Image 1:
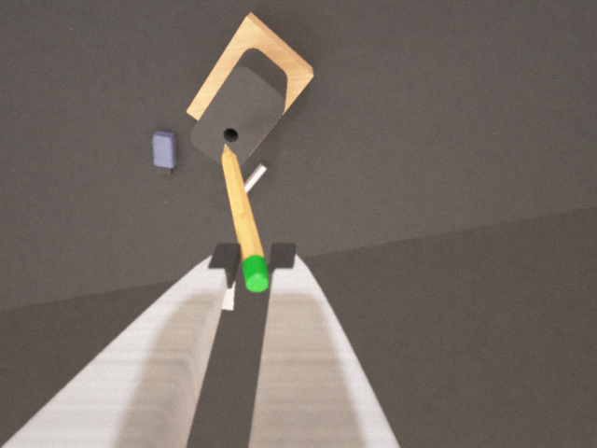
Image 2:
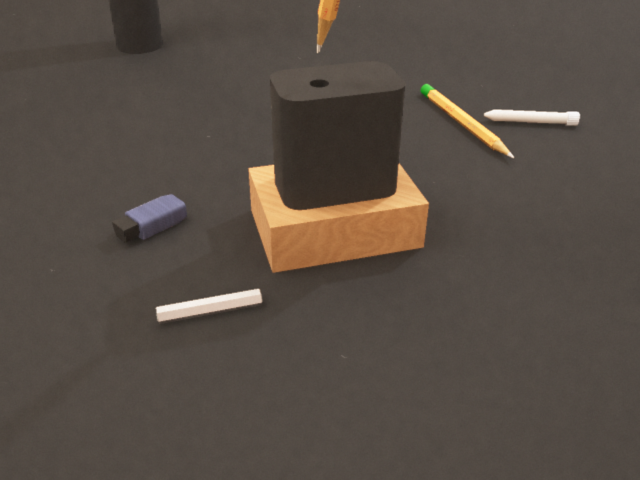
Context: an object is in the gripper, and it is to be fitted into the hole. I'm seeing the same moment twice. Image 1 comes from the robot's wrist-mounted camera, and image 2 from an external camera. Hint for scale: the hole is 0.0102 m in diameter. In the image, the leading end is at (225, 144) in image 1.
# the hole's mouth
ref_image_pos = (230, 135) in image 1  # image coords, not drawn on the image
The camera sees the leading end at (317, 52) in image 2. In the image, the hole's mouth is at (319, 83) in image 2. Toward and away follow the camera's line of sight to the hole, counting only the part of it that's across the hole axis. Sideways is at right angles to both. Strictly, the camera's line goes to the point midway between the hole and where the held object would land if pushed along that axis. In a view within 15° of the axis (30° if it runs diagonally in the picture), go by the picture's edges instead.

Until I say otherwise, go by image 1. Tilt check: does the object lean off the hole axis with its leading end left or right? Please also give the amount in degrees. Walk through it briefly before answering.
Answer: Leading end at (225, 144)
50 mm back along its center line: (234, 182)
If it were straight, that would be at (209, 183)
The difference has a component of 22.8 px right
At about 1.94 px/mm, that's 22.8 / 1.94 = 11.8 mm
Its back end leans asin(11.8 / 50) = 14° that way, so its leading end points left
So: 14 degrees left
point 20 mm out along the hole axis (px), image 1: (225, 147)
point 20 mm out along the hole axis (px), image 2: (319, 45)
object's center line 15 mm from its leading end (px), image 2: (324, 25)
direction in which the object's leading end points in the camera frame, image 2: [-0.21, 0.69, 0.70]
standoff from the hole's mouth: 16.0 mm
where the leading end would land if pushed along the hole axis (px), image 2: (317, 83)
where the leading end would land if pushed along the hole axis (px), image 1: (229, 135)
